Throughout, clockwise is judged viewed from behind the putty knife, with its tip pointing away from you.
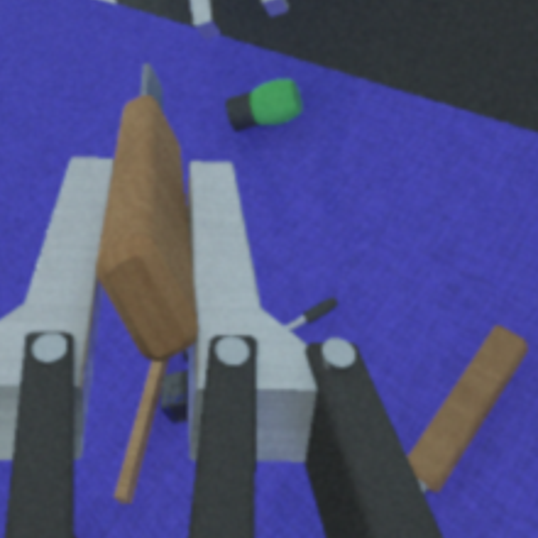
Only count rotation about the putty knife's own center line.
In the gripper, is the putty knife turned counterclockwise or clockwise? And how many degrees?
Counterclockwise, 31°
